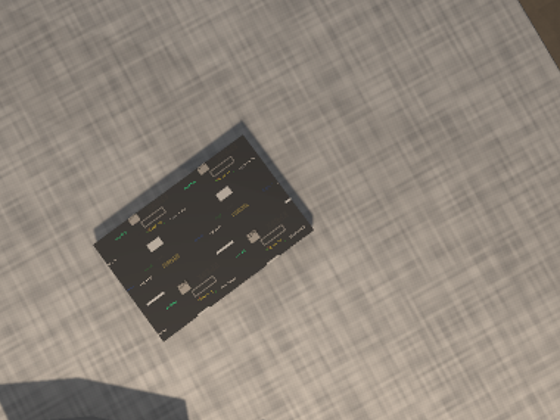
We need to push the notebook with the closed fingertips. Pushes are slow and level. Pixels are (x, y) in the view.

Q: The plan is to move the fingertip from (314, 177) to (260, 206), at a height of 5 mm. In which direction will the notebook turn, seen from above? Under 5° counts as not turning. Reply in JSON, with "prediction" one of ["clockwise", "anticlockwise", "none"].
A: {"prediction": "none"}
